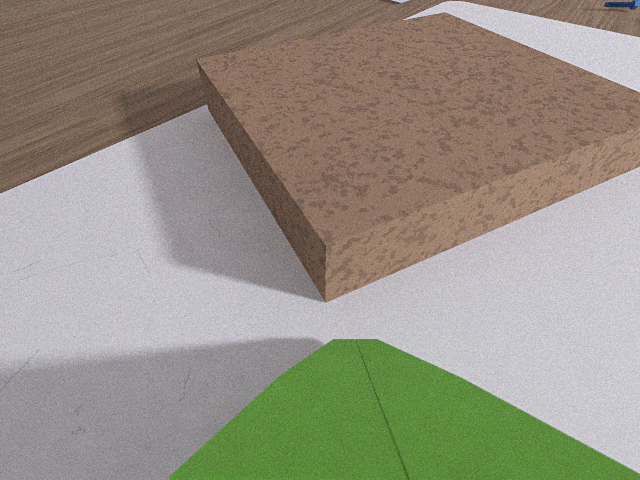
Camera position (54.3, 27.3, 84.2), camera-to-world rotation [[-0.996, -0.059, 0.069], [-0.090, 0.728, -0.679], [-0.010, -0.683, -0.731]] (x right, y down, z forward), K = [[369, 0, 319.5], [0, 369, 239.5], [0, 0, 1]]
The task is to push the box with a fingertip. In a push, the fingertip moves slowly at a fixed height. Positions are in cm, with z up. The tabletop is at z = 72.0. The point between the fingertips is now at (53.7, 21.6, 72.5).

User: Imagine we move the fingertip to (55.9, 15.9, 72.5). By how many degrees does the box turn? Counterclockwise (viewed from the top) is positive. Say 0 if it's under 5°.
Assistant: -10

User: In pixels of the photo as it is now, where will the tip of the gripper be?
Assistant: (310, 229)
